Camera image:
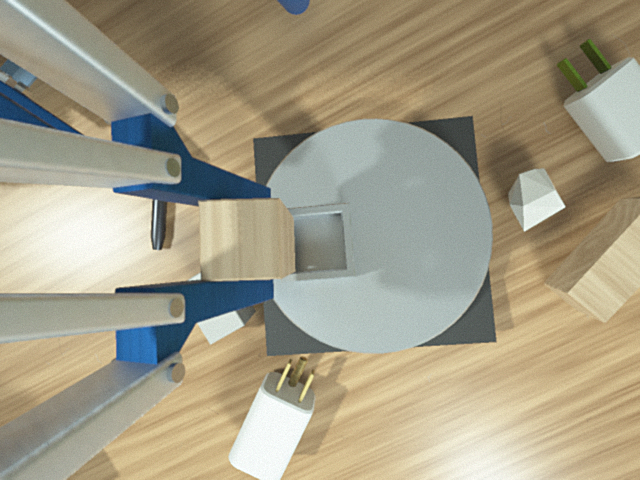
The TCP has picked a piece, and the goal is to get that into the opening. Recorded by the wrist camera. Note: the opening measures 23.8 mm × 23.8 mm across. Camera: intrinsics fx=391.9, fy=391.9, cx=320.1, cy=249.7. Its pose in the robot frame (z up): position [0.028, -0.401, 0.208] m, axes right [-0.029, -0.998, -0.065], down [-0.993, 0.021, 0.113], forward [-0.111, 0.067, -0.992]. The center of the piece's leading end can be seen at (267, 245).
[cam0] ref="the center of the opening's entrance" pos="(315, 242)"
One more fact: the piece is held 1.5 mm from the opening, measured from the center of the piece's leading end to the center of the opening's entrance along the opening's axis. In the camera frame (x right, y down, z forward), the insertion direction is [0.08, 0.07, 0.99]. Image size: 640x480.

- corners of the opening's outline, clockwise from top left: (285, 217), (340, 212), (345, 268), (289, 272)
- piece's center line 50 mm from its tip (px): (244, 240)
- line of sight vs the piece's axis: 8.0°
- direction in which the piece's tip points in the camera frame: [0.00, 0.02, 1.00]
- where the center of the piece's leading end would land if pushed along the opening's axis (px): (268, 245)
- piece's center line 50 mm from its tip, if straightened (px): (231, 232)
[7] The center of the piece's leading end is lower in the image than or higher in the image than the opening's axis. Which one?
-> lower
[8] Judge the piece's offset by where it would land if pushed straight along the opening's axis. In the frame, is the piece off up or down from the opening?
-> down
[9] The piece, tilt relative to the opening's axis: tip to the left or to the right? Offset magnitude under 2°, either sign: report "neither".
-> left
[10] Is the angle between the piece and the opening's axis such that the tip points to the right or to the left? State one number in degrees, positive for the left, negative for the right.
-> 4.4
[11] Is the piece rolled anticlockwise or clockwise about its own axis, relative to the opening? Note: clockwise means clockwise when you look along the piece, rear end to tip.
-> clockwise
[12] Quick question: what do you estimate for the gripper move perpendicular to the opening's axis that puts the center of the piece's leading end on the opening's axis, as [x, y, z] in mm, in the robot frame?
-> [0.9, -19.9, 0.0]
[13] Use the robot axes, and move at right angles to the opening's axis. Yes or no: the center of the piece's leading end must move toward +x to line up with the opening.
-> yes
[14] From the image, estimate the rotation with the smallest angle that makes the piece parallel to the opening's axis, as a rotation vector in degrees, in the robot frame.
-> [-4, 3, 1]
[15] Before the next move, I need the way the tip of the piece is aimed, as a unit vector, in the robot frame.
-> [-0.13, 0.06, -0.99]
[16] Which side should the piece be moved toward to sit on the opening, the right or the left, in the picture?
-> right
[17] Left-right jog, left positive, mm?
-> -19.9 mm
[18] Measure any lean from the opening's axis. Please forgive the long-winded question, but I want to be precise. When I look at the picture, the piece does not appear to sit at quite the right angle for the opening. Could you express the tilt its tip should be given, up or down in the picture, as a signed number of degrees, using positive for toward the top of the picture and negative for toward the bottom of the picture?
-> -2.8°
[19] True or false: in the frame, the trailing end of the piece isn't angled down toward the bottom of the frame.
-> False
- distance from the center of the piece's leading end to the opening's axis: 20.0 mm
